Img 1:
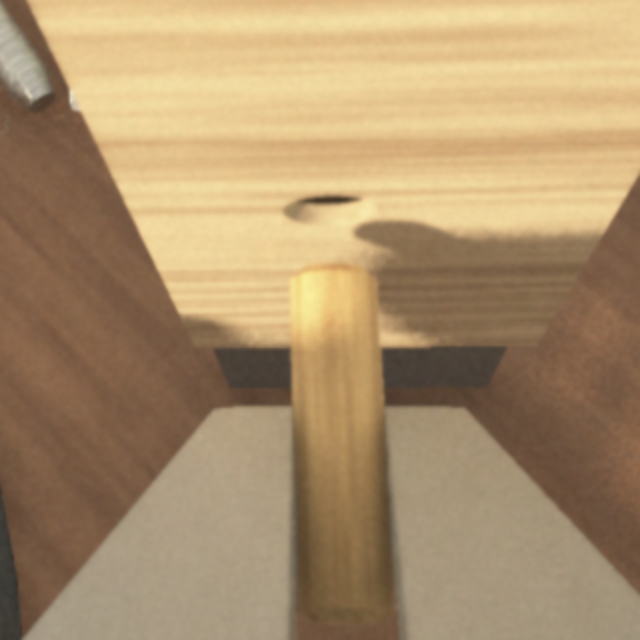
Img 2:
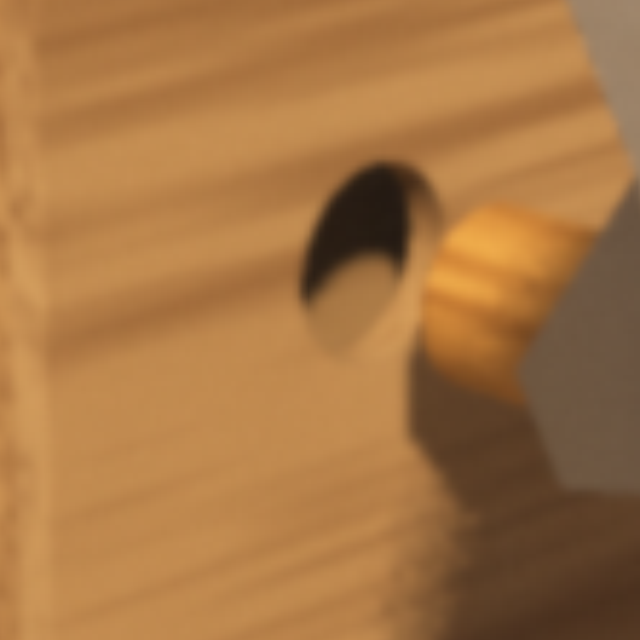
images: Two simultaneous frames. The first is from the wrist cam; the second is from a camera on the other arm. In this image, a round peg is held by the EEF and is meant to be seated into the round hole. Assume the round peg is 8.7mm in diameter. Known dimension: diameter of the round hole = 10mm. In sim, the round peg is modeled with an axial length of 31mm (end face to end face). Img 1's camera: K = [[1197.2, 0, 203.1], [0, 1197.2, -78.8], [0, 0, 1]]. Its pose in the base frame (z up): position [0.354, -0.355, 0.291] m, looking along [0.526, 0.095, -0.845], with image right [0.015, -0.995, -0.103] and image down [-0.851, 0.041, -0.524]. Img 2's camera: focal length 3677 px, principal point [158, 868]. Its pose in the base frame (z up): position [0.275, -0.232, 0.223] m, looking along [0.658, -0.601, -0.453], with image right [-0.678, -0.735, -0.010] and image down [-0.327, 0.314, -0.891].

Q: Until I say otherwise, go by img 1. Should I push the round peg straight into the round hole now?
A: Yes. It's lined up and straight, so slide it straight in.

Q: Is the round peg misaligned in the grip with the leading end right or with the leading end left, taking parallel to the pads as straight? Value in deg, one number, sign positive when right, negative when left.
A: 0
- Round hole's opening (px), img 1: [330, 211]
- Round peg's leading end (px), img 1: [332, 271]
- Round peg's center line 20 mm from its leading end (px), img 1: [341, 488]
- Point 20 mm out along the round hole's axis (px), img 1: [338, 415]
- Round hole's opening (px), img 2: [374, 263]
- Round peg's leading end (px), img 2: [469, 289]
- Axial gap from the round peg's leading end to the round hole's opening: 6.3 mm
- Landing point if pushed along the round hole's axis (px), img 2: [373, 260]
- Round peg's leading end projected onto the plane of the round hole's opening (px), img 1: [329, 210]
